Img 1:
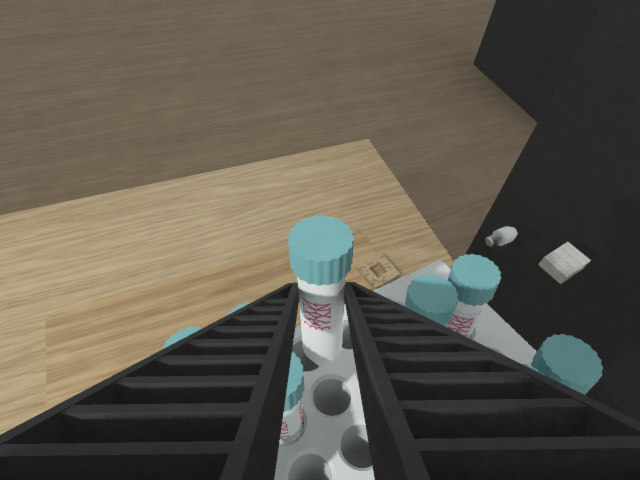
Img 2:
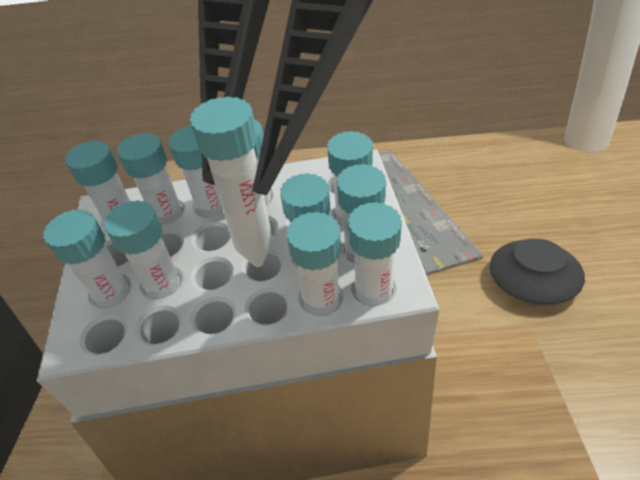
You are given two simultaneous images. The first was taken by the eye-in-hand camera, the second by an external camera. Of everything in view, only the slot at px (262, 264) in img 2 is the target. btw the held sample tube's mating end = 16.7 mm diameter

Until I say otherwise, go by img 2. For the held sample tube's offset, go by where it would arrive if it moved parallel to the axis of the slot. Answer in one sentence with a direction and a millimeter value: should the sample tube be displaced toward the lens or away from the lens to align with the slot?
It should be displaced 10 mm away from the lens.
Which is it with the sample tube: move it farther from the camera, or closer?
Move it farther from the camera, 10 mm.
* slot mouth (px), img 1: x=331, y=395
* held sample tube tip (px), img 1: x=322, y=363
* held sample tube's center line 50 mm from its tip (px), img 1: x=321, y=293
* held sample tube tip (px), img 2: x=258, y=263
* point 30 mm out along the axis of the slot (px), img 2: x=252, y=221
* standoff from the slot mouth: 1.3 cm
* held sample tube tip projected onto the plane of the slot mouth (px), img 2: x=262, y=280
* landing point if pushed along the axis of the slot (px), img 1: x=322, y=376
